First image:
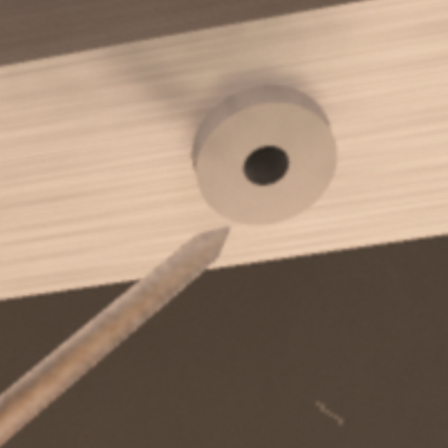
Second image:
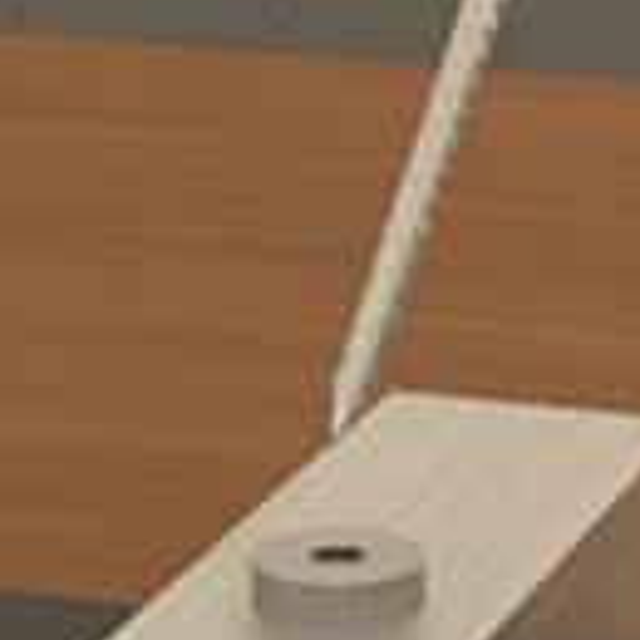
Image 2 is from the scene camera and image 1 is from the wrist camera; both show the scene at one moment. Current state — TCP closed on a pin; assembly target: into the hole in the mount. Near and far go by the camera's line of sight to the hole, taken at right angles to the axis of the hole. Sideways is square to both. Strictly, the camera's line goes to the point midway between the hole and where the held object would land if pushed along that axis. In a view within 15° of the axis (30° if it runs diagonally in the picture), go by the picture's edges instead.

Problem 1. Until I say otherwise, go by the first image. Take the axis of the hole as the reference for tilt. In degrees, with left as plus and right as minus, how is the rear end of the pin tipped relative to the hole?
+31°
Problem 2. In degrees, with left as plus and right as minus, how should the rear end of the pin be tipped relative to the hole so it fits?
-31°
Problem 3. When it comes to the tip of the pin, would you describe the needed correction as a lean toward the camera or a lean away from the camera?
Toward
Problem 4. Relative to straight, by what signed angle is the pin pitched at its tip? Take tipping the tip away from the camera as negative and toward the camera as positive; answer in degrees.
-15°
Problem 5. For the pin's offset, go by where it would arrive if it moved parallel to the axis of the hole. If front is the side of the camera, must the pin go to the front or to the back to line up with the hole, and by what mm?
To the front, 1.3 mm.
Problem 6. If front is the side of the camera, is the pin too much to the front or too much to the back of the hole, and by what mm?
Too much to the back, 1.3 mm.
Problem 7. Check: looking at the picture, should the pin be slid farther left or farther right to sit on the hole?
Farther right
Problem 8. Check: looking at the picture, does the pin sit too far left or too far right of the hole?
Too far left
